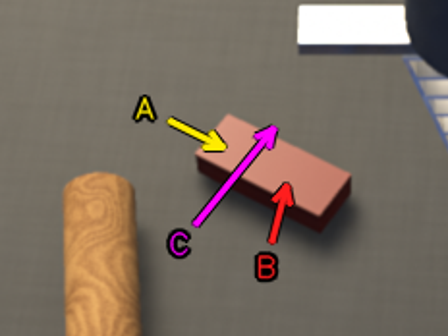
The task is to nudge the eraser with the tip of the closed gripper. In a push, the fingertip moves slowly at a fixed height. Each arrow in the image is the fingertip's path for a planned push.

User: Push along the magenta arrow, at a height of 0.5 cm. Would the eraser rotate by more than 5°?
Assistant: Yes

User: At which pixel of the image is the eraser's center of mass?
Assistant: (273, 173)

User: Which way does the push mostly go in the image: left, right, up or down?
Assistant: up

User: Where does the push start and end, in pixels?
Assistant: From (196, 223) to (273, 129)
